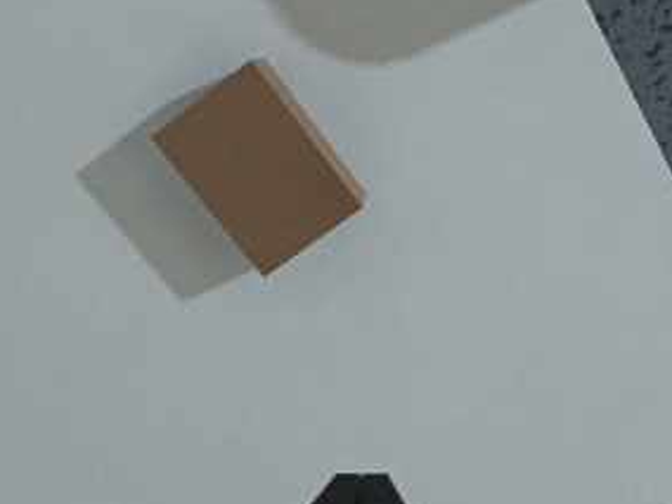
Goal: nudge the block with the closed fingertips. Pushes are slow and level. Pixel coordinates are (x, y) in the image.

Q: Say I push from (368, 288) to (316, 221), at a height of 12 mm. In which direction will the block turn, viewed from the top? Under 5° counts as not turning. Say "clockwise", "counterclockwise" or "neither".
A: neither
